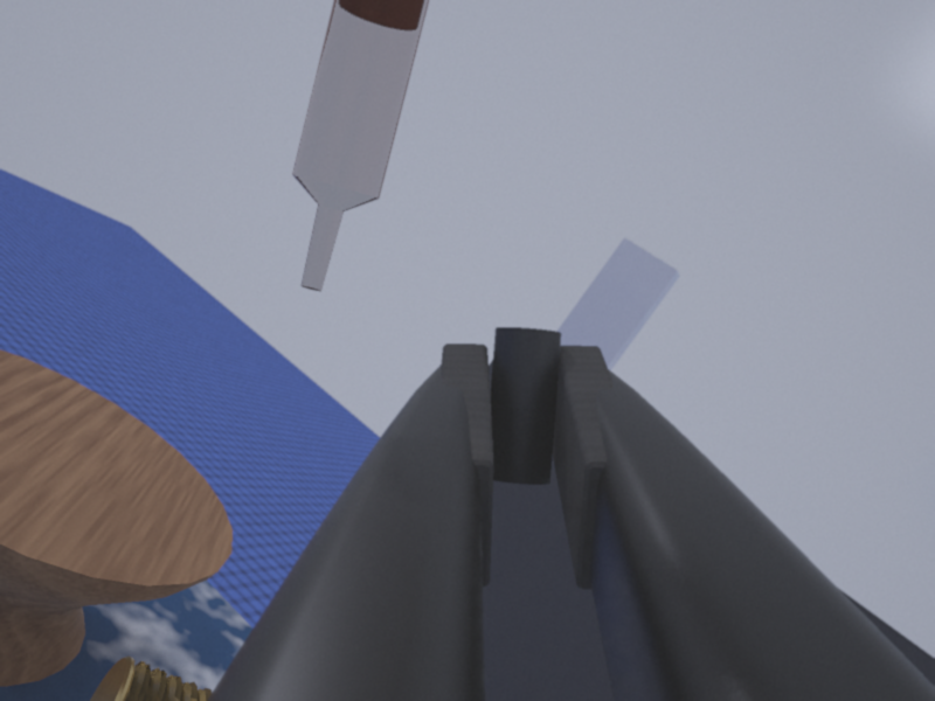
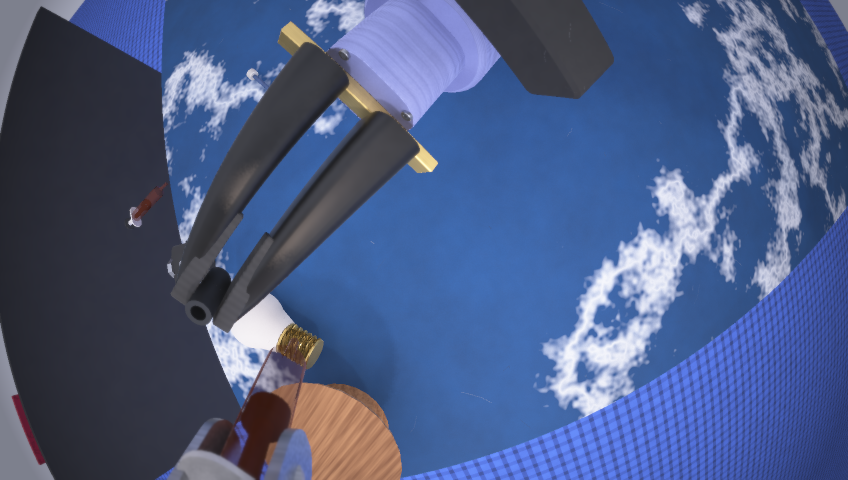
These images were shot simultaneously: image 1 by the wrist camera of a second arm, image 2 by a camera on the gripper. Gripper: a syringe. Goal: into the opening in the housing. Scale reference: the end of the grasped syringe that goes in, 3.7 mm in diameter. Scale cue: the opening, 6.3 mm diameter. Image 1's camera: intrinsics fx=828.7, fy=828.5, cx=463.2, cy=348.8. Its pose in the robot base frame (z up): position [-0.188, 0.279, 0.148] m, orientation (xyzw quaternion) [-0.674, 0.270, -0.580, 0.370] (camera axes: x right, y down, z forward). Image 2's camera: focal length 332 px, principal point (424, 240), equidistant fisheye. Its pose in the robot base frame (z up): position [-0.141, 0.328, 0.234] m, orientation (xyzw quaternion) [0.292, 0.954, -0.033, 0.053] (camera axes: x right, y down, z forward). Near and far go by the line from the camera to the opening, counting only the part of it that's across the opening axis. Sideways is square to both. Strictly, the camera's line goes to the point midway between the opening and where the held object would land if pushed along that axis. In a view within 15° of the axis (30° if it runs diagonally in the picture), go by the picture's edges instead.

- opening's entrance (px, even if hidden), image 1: (528, 330)
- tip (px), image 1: (311, 288)
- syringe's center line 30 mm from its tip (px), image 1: (363, 76)
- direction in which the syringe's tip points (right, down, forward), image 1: [-0.26, 0.96, 0.13]
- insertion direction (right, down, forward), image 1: [-0.08, 1.00, -0.05]
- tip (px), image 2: (294, 341)
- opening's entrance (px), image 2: (198, 313)
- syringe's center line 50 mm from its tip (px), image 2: (258, 442)
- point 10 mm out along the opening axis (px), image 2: (187, 331)
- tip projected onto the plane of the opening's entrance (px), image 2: (295, 337)
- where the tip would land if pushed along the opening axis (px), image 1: (309, 303)

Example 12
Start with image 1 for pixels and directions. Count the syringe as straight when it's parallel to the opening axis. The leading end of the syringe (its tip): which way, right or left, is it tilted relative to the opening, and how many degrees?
Left, 10.1°

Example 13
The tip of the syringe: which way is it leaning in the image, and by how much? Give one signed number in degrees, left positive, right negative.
10.1°

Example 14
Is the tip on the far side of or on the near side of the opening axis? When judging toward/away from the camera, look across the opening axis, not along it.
near side

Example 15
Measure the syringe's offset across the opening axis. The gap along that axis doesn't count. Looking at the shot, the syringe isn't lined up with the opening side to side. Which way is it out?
Left

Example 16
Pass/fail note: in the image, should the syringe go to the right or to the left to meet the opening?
To the right

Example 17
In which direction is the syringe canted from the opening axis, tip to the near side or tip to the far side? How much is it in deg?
far side, 10.8°

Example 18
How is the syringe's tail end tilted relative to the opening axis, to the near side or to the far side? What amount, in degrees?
near side, 10.8°

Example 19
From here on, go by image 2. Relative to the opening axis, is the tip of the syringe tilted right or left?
right

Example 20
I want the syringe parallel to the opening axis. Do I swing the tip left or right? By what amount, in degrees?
left, 8.1°
